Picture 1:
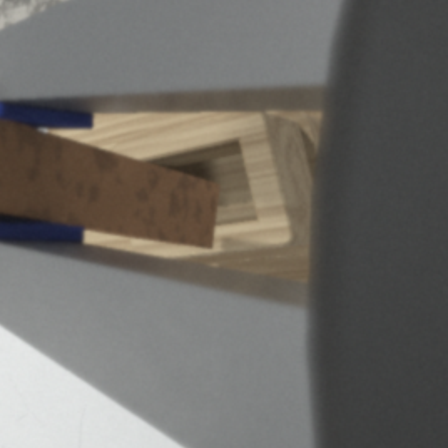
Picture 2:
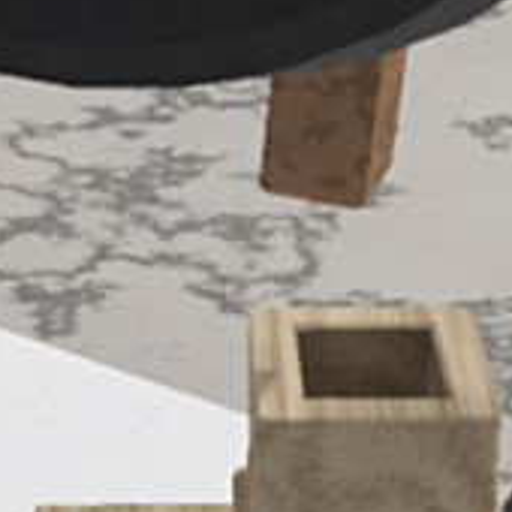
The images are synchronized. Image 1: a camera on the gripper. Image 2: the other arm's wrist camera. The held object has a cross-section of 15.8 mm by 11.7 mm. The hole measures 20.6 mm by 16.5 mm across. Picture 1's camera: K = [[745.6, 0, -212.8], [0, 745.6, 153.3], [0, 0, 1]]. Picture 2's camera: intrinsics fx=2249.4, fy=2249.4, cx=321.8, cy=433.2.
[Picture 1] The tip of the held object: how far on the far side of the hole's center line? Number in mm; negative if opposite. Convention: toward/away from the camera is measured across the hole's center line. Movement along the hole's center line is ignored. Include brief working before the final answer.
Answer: Picture 1: tip at (173, 212), hole at (194, 189)
Picture 2: tip at (325, 183), hole at (369, 359)
Let g be the gap along the axis, d the offset away from picture 1's camera, and s the offset downward in picture 1
s ≈ 4.8 mm
In picture 1 it looks 3.2 mm out along the axis: 0.35 g + 0.93 d - 0.04 s = 3.2
In picture 2 it looks 19.3 mm out along the axis: 0.91 g + 0.41 d + 0.06 s = 19.3
Solving: g = 23.2 mm, d = -5.1 mm
So: -5.1
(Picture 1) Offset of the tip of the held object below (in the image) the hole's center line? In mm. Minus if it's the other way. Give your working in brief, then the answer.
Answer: Tip at (173, 212), hole at (194, 189)
Gap along the axis ≈ 23.2 mm
Pushed straight in, it lands at (220, 213)
Its miss has a component of 23.0 px toward the bottom of the picture
Scale that way ≈ 4.75 px/mm
Offset = 23.0 / 4.75 = 4.8 mm
So: 4.8
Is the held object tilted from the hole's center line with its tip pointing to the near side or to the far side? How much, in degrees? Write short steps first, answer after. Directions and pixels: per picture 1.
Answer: Tip at (173, 212)
50 mm back along its center line: (16, 176)
If it were straight, that would be at (28, 209)
The difference has a component of 13.8 px to the far side
At about 6.13 px/mm, that's 13.8 / 6.13 = 2.3 mm
Its tail end leans asin(2.3 / 50) = 3° that way, so its tip points to the near side
So: 3 degrees to the near side
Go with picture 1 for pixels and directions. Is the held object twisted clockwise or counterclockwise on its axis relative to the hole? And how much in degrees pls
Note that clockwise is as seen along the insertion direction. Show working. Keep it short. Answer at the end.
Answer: Across its tip, its midline runs from (170, 238) to (176, 186)
Matched to the hole, that would run from (178, 238) to (169, 186)
So it's rolled about 16° clockwise
So: 16 degrees clockwise
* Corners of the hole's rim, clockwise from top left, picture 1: (138, 161), (238, 140), (256, 219), (153, 234)
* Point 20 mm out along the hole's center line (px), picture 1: (153, 186)
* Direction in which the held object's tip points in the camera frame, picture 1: [0.78, 0.15, 0.61]
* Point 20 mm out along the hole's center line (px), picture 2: (374, 198)
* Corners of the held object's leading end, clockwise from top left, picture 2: (296, 158), (381, 174), (356, 210), (267, 193)
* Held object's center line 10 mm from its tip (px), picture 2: (336, 96)
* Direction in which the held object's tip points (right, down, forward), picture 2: [-0.12, 0.90, 0.41]
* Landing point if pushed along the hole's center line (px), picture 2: (321, 373)
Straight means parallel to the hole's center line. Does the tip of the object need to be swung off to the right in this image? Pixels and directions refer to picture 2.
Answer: Yes.
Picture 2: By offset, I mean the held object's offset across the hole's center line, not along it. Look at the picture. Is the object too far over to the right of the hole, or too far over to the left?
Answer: left
